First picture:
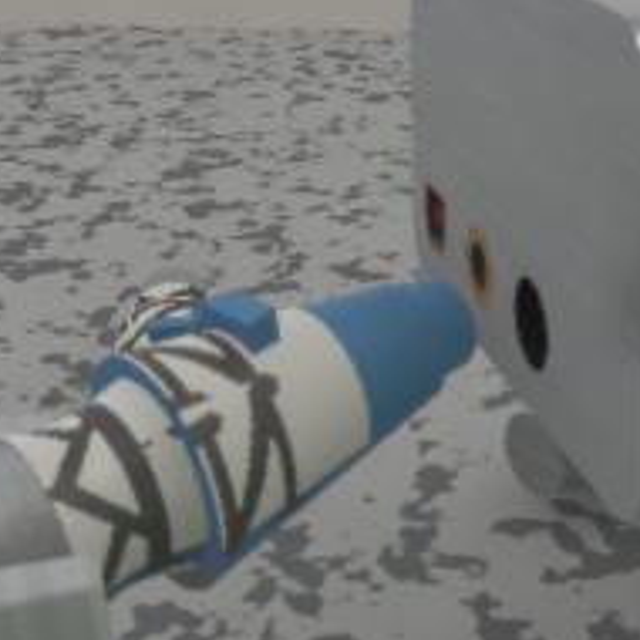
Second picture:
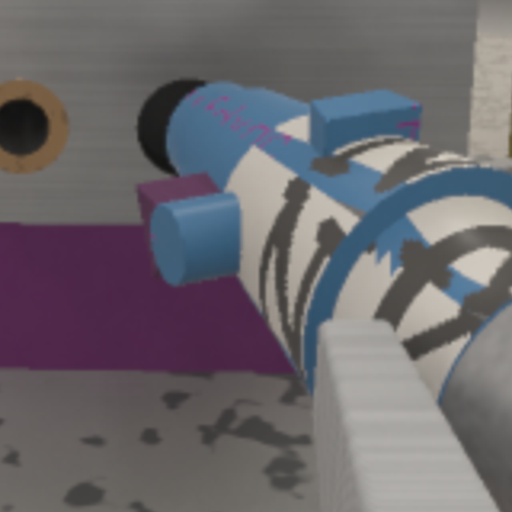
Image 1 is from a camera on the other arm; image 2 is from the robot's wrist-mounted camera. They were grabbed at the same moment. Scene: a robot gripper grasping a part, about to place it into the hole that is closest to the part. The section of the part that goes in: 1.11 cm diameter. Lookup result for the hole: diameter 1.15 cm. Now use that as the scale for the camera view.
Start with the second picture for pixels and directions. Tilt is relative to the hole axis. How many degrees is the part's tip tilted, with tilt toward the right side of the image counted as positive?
-21°
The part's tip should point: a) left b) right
b
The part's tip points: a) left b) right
a
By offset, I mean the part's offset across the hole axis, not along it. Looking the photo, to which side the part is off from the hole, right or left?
Right
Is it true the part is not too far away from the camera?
Yes
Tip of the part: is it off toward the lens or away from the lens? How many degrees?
Toward the lens, 13°
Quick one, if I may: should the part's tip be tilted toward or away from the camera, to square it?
Away
